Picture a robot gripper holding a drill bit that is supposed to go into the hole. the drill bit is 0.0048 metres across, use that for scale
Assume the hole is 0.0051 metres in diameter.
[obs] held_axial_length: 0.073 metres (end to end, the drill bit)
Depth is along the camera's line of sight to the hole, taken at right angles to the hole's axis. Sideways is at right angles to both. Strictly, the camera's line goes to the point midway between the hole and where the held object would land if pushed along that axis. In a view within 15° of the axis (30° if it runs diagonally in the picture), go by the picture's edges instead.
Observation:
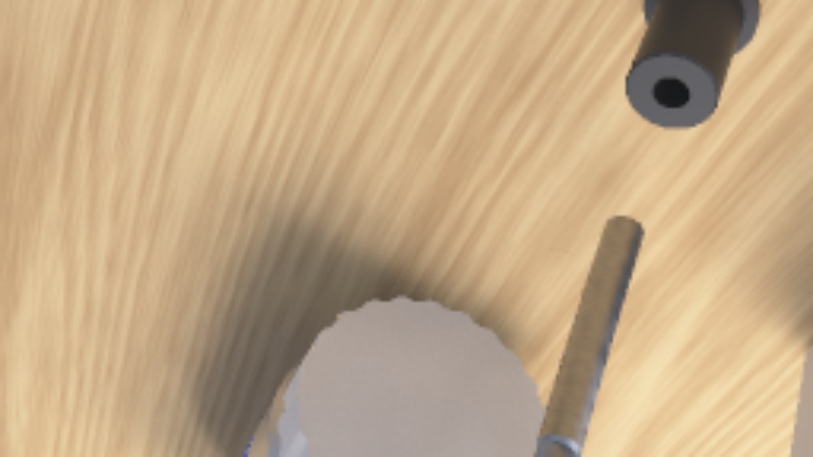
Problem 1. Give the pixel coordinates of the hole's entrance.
(671, 93)

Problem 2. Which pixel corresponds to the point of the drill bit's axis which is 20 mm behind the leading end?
(585, 356)

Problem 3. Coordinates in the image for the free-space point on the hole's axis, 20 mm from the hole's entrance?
(636, 192)

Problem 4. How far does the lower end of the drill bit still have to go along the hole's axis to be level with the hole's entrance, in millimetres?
26.2 mm

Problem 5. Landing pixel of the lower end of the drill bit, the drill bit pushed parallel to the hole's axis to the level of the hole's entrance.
(671, 93)

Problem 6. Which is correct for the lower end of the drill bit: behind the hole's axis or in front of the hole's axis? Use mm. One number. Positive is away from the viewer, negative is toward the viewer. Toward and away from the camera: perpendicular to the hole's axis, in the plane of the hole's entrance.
0.1

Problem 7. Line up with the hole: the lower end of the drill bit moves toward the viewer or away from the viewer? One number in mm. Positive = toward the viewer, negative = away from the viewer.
0.1
